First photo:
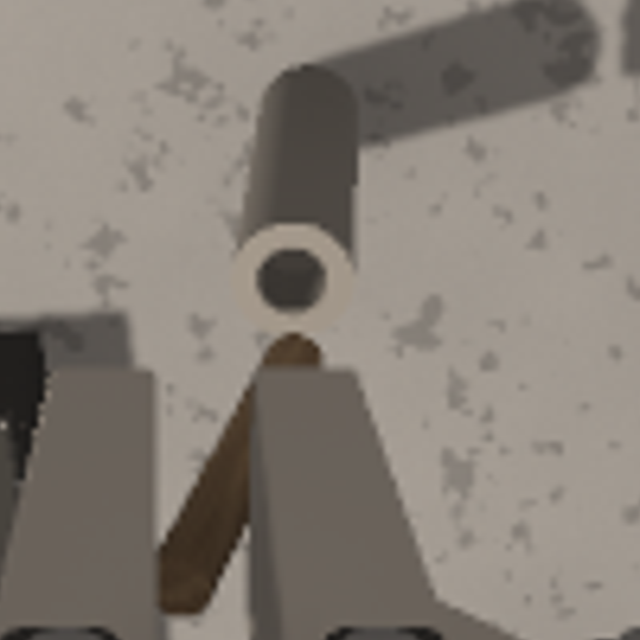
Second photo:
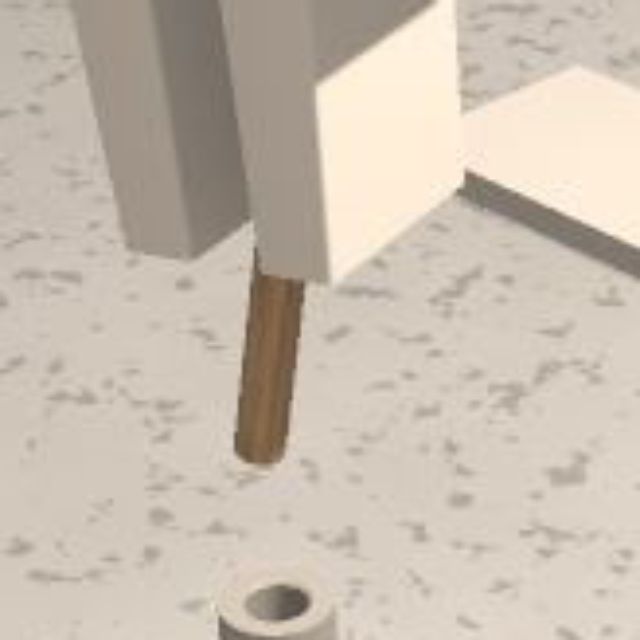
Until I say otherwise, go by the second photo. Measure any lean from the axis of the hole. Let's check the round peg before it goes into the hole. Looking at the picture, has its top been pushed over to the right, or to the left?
Right
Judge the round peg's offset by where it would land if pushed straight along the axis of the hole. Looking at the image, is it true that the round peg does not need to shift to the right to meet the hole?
No
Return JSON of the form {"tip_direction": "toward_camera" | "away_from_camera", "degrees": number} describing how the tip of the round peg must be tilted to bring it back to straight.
{"tip_direction": "toward_camera", "degrees": 6.1}
